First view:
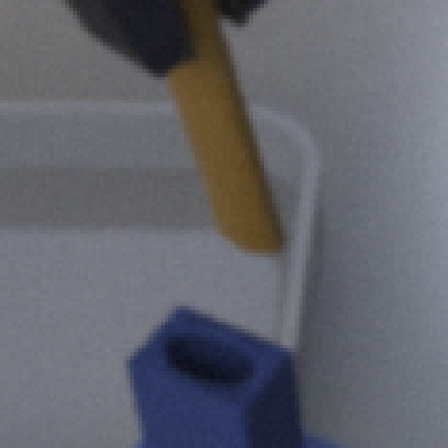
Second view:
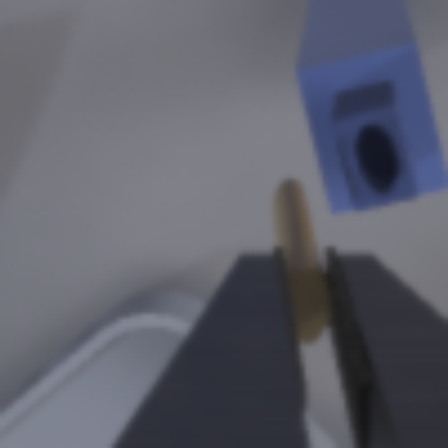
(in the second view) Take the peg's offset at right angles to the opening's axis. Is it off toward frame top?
No
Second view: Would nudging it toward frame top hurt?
No
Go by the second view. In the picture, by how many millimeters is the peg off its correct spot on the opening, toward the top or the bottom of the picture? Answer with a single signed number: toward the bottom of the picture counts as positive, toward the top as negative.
+5 mm
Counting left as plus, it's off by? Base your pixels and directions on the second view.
10 mm
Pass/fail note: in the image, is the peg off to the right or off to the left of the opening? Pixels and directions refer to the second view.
Off to the left
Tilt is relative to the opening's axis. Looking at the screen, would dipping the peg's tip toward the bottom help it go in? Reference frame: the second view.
Yes
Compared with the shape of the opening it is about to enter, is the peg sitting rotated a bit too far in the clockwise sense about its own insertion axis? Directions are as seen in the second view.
Yes
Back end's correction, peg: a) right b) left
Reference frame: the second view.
b
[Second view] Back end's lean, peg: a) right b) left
a
